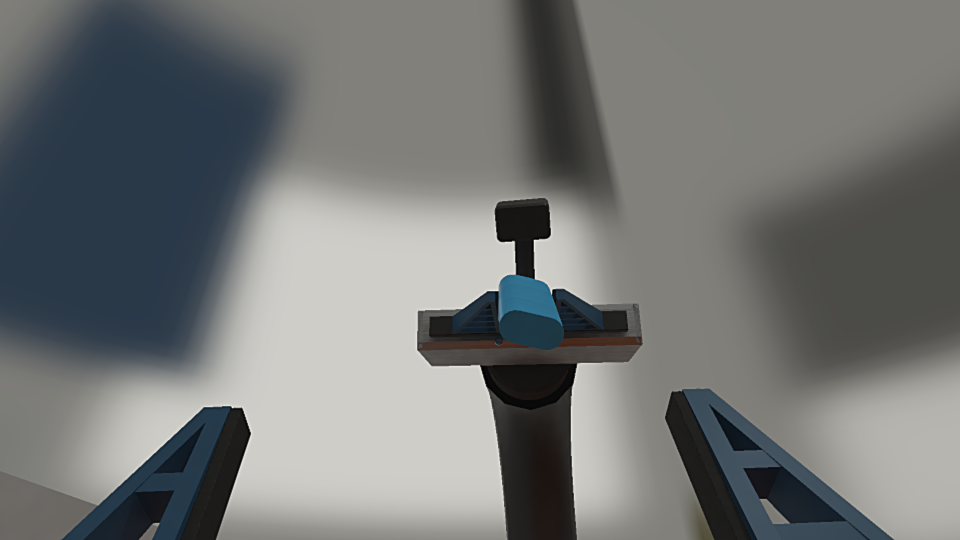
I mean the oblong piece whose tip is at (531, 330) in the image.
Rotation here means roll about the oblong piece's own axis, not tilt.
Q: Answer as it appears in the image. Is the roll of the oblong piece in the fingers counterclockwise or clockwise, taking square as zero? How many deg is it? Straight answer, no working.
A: 16° clockwise
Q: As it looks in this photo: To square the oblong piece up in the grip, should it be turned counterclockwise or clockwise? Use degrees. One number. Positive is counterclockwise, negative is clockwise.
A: 16
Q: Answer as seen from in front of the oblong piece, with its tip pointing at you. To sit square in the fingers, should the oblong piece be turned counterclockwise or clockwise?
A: counterclockwise
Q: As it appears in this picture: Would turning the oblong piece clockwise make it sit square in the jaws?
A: no
